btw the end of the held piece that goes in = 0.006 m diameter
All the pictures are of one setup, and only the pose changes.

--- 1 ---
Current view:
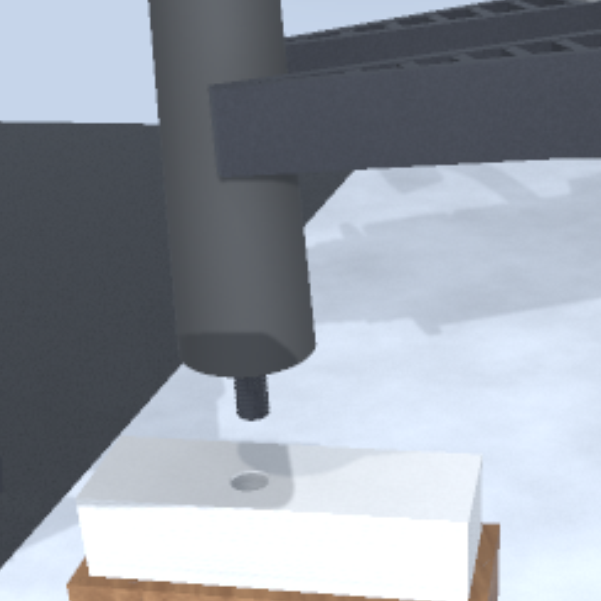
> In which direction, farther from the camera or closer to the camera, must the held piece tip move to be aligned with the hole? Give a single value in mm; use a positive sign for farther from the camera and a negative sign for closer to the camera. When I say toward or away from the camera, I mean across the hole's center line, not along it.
-6.5
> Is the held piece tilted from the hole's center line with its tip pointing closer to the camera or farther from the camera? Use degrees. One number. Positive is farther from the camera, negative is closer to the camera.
1
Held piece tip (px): [253, 413]
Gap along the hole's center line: 10.0 mm

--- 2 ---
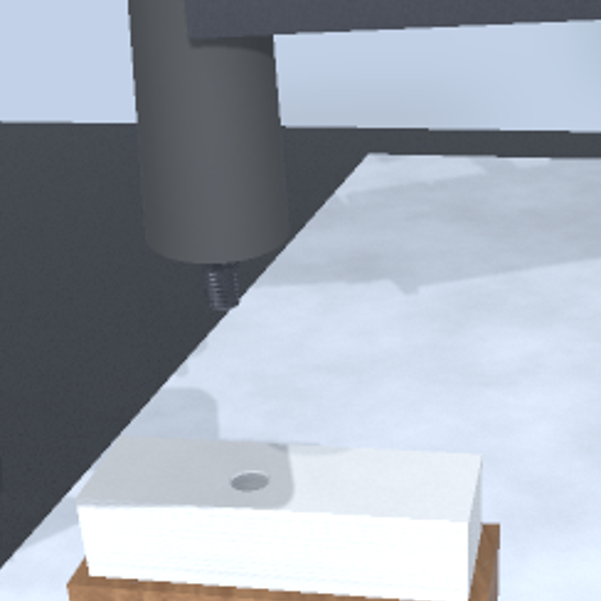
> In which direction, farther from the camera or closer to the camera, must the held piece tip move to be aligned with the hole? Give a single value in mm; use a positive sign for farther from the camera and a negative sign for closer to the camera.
-9.8
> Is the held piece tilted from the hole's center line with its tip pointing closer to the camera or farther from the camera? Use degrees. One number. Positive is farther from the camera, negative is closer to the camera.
6
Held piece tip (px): [223, 303]
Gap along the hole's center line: 30.0 mm

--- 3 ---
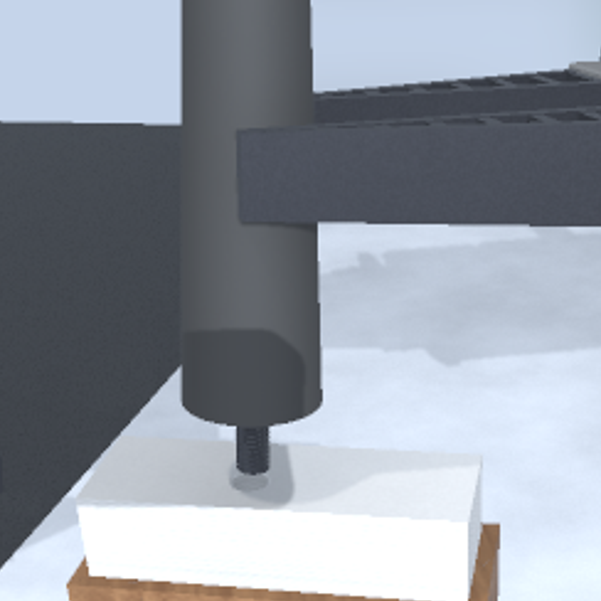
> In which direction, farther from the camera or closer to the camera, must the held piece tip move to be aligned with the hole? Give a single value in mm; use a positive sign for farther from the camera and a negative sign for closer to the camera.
2.8
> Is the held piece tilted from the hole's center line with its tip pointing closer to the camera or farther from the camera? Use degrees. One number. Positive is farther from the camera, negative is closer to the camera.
-3
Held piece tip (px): [253, 468]
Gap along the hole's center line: 3.9 mm

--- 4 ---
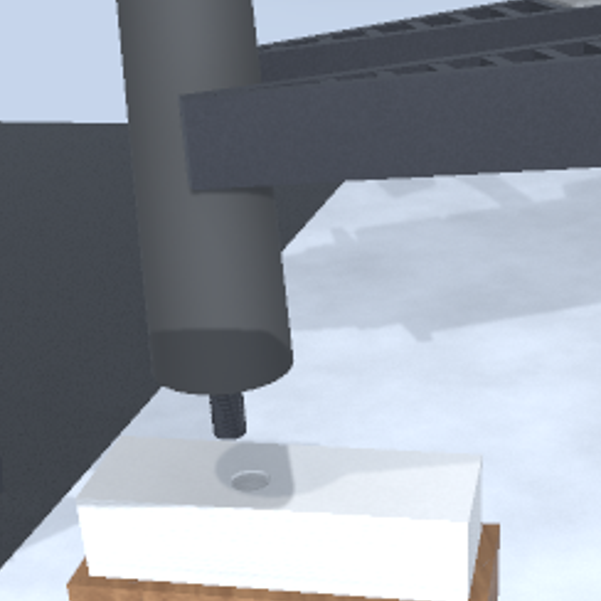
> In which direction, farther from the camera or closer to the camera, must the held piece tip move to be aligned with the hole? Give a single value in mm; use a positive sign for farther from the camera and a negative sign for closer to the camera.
0.4
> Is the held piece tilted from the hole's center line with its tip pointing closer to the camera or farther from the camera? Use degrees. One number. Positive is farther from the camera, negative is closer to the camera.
0
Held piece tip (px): [230, 432]
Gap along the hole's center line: 10.1 mm

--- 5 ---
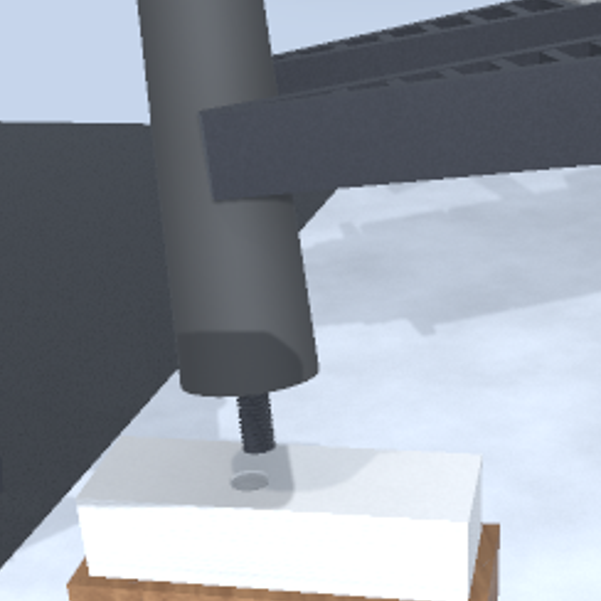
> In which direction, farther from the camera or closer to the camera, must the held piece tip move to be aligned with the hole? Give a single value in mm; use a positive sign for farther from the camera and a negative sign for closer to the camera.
1.6
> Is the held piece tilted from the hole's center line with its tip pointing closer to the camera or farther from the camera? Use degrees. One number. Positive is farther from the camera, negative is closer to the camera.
-10
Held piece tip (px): [259, 448]
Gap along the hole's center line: 7.0 mm

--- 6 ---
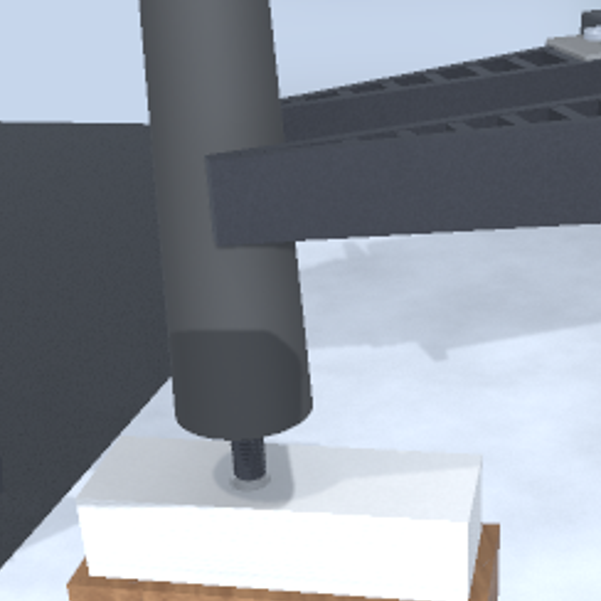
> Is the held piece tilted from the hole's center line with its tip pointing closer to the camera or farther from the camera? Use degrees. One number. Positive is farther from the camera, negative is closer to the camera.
0
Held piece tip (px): [250, 473]
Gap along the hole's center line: 1.4 mm

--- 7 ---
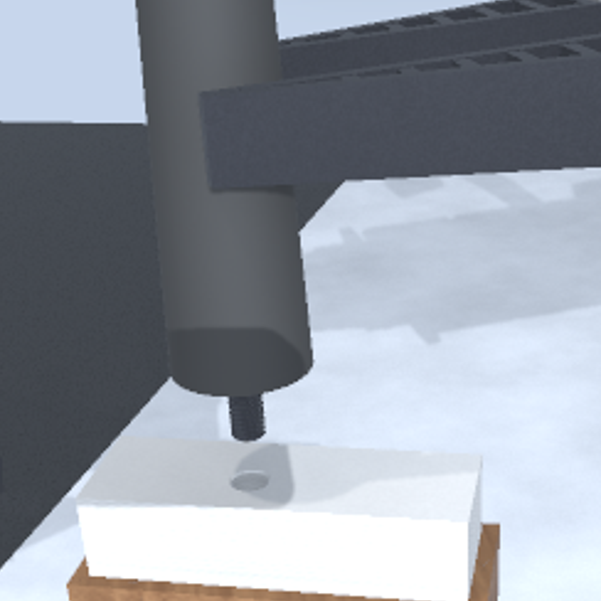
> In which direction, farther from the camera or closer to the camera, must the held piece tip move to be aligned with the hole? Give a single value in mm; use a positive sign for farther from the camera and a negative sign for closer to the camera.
3.6
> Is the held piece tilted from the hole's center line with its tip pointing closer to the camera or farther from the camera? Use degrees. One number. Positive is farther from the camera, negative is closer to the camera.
0
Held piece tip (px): [248, 434]
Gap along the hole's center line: 11.1 mm

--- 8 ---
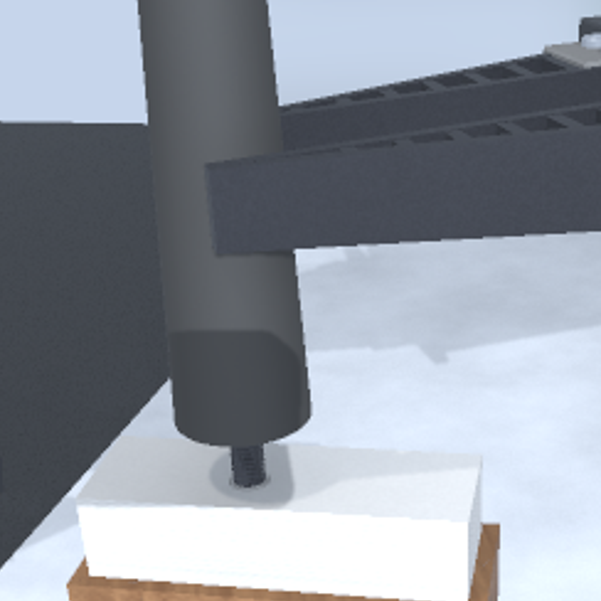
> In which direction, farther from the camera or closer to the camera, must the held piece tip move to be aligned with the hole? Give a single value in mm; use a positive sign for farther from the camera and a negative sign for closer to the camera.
0.0
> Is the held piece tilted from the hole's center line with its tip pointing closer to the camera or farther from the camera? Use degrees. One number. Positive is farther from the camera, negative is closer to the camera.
0
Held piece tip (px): [249, 479]
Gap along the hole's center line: 0.1 mm
